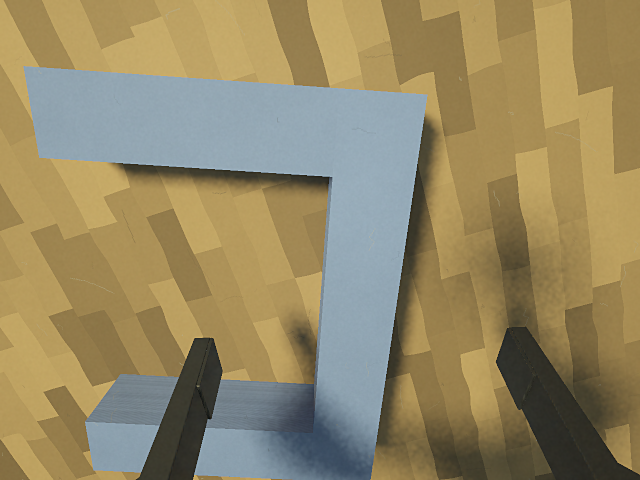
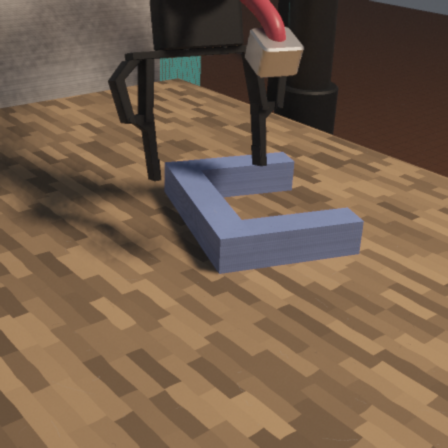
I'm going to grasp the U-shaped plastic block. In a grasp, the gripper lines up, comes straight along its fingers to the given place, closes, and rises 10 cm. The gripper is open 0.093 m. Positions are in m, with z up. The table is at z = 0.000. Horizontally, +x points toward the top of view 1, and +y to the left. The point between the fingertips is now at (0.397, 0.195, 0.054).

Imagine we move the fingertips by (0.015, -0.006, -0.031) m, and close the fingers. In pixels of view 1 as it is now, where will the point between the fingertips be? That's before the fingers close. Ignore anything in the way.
(367, 270)

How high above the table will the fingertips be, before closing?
0.023 m

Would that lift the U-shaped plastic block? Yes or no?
Yes

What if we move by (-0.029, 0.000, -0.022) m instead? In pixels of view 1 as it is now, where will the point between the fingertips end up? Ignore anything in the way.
(351, 378)

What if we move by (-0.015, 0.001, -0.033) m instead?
(347, 332)
